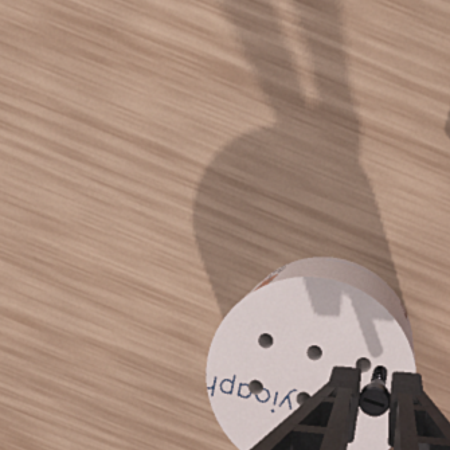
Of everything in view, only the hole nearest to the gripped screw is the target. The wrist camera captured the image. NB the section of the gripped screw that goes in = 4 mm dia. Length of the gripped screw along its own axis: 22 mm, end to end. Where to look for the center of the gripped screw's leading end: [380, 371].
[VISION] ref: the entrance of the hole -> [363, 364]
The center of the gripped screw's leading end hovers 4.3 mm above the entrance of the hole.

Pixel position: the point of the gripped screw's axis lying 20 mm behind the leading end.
[374, 399]
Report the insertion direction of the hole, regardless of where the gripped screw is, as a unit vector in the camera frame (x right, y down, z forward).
[0.09, -0.22, 0.97]
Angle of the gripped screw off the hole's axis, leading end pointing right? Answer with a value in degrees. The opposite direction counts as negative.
+3
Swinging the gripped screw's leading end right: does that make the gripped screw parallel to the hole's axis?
no
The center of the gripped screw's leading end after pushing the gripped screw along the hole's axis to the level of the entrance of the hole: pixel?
[380, 367]
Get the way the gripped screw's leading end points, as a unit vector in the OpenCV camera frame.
[0.14, -0.26, 0.96]
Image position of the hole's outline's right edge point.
[371, 365]
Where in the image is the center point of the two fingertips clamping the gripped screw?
[375, 390]
